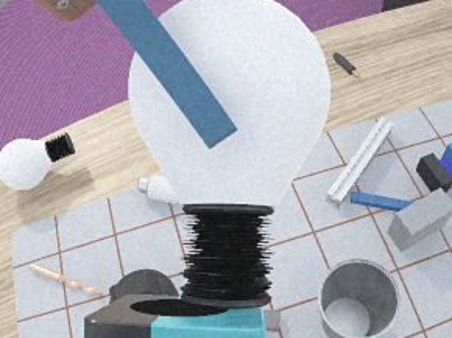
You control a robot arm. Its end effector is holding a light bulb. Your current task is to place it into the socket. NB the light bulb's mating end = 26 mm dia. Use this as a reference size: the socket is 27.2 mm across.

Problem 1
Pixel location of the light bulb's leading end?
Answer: x=225, y=301
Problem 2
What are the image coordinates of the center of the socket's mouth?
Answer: x=179, y=307
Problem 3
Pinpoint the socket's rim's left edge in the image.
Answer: x=130, y=305
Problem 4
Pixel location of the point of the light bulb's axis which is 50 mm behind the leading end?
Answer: x=229, y=120
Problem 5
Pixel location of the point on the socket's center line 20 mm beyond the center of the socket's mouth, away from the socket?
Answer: x=181, y=233
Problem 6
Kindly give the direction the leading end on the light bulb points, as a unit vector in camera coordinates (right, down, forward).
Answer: [-0.02, 1.00, 0.04]
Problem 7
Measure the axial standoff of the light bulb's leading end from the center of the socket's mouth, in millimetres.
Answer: 1.8 mm
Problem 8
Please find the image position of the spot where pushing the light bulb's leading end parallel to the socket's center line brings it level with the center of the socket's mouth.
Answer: x=225, y=307
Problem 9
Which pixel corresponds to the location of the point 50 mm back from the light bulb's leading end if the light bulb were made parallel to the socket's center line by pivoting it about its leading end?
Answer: x=229, y=120
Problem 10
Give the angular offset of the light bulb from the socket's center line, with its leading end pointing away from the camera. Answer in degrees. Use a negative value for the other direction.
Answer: 0
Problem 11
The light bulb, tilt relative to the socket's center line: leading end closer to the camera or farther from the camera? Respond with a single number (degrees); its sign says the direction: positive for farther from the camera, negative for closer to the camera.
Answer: 0
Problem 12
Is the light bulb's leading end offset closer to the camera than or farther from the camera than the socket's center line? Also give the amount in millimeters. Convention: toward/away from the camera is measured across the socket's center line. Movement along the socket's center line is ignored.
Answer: Unclear from this view: somewhere between 4.0 mm closer and 6.0 mm farther. A closer look or another angle would help.
